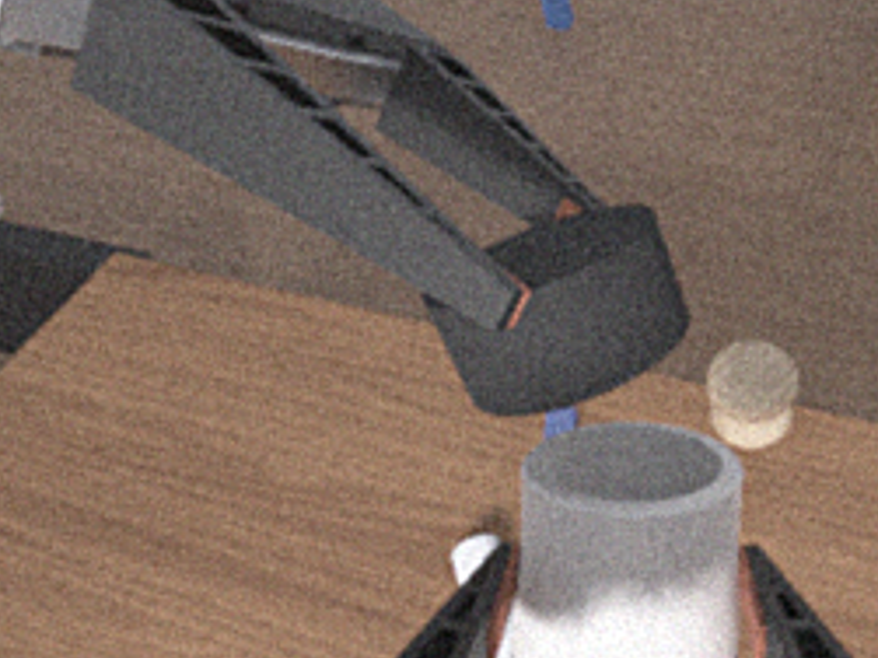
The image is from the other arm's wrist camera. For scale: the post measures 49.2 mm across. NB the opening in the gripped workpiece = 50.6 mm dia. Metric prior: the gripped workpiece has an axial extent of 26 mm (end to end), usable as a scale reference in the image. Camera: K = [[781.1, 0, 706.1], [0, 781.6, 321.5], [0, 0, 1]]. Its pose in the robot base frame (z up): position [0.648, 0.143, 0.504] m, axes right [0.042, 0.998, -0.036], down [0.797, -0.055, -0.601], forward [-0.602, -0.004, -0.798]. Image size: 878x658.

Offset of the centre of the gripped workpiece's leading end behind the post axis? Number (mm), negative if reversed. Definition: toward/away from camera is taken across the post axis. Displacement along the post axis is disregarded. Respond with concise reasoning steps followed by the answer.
Leading end at (581, 351), post at (633, 460)
Gap along the axis ≈ 21.4 mm
Pushed straight on, it lands at (579, 438)
Its miss has a component of 21.6 px away from the viewer
Scale that way ≈ 1.74 px/mm
Offset = 21.6 / 1.74 = 12.4 mm
=> 12.4
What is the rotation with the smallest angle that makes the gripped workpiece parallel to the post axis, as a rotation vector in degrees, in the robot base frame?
[-16, -9, -12]
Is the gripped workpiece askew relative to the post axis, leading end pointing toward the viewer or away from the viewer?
Away
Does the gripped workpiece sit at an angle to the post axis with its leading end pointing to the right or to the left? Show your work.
Leading end at (581, 351)
20 mm back along its center line: (549, 274)
If it were straight, that would be at (582, 266)
The difference has a component of 32.7 px to the left
At about 4.55 px/mm, that's 32.7 / 4.55 = 7.2 mm
Its rear end leans asin(7.2 / 20) = 21° that way, so its leading end points to the right
=> Right
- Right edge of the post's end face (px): (737, 461)
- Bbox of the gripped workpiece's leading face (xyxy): [470, 299, 690, 417]
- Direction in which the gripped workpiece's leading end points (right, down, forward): [0.29, 0.88, 0.38]
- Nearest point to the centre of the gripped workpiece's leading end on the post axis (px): (637, 369)
